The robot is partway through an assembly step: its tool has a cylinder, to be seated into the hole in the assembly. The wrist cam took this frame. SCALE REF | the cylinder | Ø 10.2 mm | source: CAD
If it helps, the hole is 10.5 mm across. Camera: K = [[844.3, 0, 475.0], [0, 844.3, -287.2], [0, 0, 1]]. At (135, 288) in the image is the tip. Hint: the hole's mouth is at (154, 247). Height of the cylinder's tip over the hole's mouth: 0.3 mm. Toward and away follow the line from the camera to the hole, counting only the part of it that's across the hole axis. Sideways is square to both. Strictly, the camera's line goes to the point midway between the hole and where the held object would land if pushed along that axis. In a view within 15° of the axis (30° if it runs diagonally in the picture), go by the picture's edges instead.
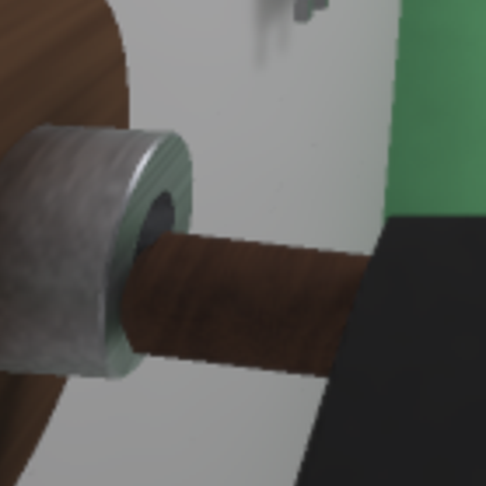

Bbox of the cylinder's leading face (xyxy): [120, 250, 150, 328]
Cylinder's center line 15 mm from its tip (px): (282, 306)
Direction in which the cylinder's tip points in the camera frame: [-1.00, -0.08, 0.06]
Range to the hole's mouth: 11.1 cm
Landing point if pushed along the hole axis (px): (132, 288)
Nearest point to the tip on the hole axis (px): (157, 247)

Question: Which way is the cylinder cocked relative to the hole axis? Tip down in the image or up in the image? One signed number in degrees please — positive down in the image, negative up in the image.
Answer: -3

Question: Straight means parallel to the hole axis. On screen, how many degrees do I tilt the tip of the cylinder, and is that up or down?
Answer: 3°, down

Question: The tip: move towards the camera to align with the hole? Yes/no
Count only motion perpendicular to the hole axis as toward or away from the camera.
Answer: No
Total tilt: 3 degrees
